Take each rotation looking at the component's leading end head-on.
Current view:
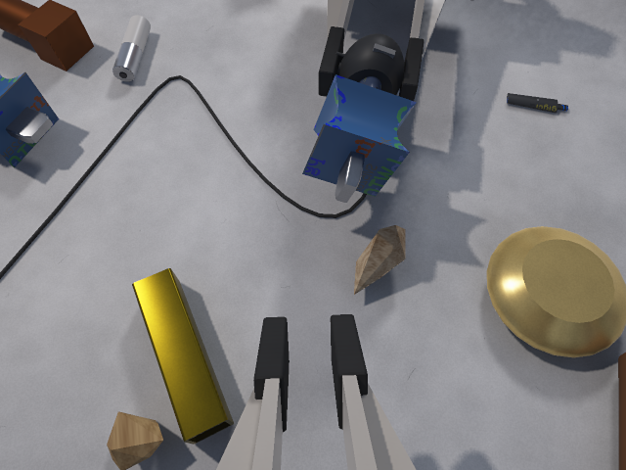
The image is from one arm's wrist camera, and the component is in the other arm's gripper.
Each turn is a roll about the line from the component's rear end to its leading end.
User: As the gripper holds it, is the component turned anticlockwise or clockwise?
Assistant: clockwise
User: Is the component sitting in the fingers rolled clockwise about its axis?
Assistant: yes
